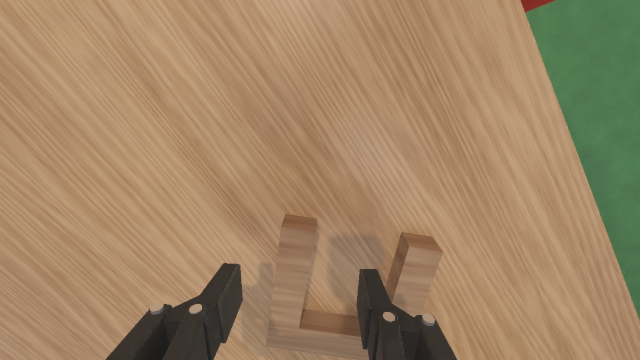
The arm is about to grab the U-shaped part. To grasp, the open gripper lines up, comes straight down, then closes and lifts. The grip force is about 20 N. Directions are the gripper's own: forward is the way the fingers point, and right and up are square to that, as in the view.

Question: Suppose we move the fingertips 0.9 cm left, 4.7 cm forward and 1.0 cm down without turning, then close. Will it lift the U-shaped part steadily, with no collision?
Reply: Yes.

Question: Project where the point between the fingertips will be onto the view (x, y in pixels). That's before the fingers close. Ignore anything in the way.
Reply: (292, 249)

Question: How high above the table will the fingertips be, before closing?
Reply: 0.7 cm
